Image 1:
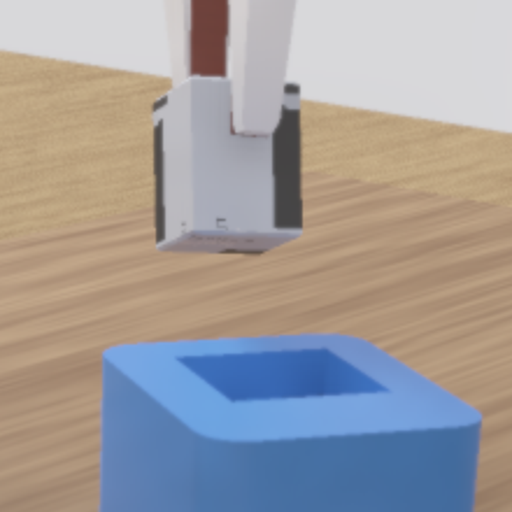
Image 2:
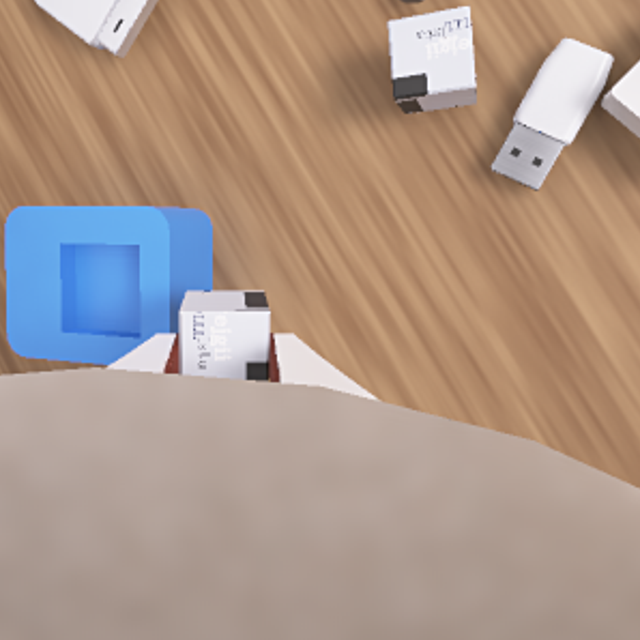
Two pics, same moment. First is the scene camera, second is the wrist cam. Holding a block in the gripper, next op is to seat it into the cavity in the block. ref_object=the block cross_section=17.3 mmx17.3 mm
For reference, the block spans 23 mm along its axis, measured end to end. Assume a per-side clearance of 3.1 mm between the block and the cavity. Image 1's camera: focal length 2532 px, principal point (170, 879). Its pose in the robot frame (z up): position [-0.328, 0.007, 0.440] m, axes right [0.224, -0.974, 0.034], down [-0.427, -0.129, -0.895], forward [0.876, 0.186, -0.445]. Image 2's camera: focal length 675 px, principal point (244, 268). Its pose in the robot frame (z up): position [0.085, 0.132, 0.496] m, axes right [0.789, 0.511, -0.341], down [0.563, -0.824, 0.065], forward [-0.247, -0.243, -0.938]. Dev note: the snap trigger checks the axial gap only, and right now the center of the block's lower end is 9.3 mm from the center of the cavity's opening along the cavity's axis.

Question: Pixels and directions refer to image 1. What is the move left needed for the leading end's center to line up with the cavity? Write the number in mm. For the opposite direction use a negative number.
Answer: -8.6

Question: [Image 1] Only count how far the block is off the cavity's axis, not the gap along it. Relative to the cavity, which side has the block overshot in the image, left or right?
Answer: Left

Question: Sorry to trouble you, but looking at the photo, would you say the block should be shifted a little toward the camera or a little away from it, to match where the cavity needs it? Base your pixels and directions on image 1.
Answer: toward

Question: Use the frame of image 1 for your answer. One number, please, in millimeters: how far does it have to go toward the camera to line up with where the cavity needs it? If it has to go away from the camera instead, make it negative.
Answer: +38.0 mm

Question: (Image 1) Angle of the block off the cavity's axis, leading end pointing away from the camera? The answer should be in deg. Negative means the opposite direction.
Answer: -21

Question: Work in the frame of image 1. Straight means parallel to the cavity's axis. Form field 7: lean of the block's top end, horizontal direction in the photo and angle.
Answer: Left, 4°
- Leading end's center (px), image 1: (228, 244)
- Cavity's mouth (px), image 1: (281, 374)
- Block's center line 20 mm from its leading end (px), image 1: (225, 109)
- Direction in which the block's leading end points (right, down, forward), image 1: [0.02, 1.00, 0.09]
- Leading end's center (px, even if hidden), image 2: (225, 328)
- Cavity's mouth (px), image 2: (99, 289)
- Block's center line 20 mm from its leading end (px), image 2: (224, 352)
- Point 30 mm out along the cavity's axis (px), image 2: (23, 303)
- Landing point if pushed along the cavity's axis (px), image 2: (239, 322)
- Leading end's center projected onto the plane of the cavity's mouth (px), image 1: (225, 305)

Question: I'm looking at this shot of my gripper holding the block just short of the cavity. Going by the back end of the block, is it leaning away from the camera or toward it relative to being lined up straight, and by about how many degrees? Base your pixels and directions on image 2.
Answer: Toward the camera, 19°
